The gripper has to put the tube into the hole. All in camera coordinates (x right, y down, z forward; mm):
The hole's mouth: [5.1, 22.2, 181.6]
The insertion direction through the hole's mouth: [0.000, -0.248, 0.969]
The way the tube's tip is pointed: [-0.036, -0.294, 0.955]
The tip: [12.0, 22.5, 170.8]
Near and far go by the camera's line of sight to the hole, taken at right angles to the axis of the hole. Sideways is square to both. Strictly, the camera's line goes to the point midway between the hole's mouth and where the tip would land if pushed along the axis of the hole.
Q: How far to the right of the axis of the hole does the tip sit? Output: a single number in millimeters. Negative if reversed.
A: 7.1
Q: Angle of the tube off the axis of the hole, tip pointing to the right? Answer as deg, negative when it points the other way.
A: -2
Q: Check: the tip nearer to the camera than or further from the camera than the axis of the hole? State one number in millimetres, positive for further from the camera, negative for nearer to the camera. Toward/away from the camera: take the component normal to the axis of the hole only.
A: -1.5
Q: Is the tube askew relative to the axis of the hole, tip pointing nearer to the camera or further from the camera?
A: nearer
